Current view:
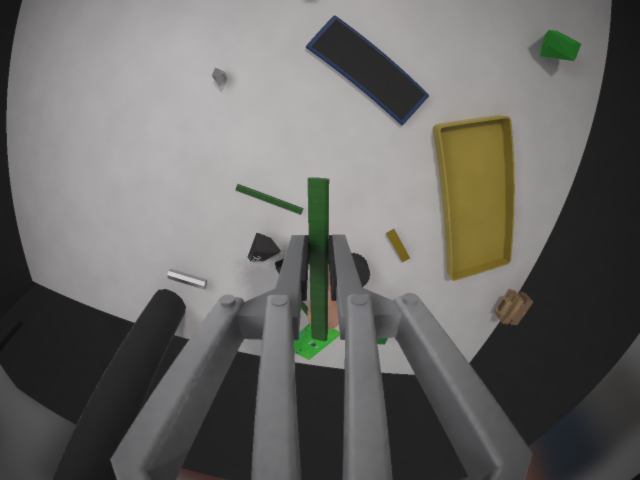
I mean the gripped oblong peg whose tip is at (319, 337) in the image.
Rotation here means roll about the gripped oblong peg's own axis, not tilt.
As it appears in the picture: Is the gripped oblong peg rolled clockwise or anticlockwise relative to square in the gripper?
Clockwise
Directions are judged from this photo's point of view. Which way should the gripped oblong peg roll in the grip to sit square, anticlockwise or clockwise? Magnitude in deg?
Anticlockwise, 19.9°
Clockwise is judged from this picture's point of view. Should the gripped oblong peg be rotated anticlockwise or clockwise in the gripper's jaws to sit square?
Anticlockwise
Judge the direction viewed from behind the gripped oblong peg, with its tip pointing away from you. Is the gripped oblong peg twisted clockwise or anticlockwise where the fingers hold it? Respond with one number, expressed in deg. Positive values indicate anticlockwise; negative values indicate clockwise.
-19.9
